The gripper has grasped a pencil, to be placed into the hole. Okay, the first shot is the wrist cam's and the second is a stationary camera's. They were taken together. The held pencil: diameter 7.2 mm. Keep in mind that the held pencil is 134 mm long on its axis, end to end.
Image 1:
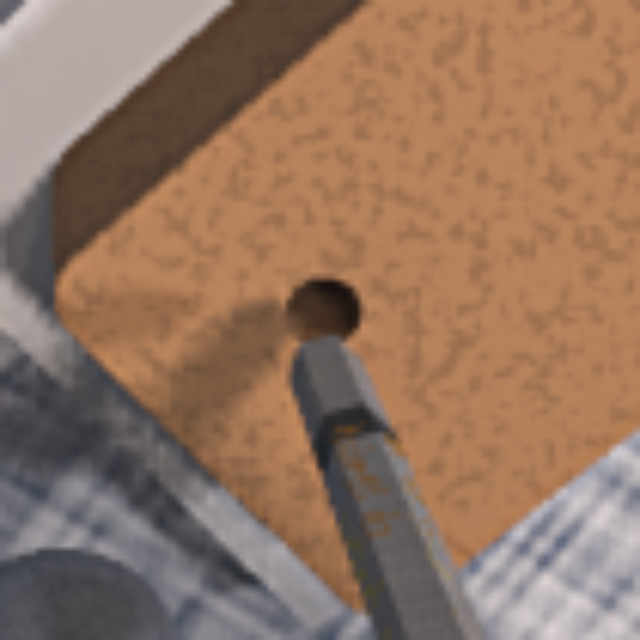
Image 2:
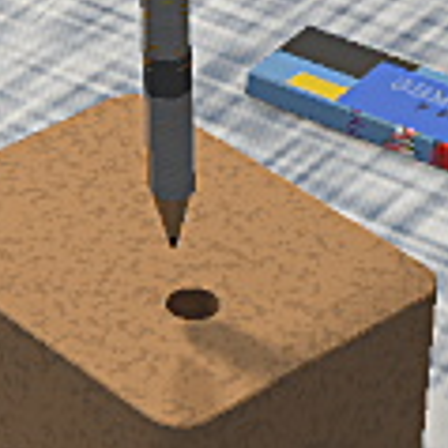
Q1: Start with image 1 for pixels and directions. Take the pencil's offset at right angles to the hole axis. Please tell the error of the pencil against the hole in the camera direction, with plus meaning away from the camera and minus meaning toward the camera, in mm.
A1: -4.1 mm
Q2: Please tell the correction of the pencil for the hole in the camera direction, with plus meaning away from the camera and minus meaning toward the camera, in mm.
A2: +4.1 mm
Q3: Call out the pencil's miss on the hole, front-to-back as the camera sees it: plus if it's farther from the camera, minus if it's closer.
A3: -4.1 mm
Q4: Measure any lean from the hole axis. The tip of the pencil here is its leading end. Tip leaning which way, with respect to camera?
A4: Away from the camera.
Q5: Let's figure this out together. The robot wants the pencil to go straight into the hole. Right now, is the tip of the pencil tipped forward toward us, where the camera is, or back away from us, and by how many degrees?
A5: Back away from us, 3 degrees.
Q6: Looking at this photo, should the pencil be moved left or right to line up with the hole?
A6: It should be moved right.
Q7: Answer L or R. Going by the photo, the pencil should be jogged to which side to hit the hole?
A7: R
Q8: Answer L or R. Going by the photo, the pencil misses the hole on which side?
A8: L
